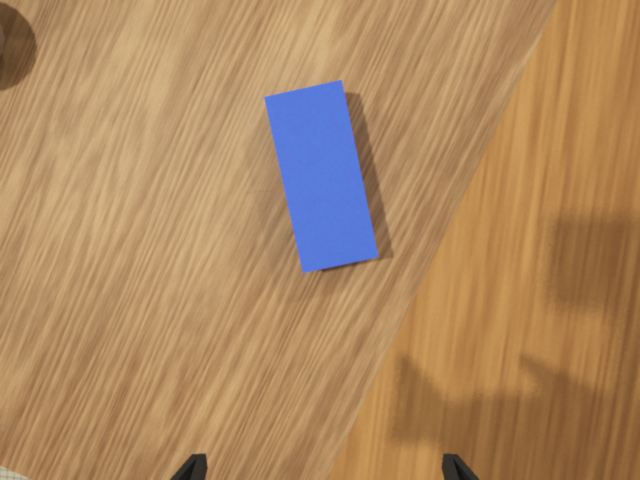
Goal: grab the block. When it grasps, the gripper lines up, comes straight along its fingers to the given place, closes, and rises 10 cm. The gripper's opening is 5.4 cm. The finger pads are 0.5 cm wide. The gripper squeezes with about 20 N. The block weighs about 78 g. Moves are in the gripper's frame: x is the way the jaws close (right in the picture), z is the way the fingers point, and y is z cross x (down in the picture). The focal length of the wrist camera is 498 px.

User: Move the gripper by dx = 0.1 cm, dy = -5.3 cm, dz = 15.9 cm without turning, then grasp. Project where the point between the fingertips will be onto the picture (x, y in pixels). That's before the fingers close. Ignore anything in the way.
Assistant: (324, 105)

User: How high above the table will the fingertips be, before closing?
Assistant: 3.0 cm

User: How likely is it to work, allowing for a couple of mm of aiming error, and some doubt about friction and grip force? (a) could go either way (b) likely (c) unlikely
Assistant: c
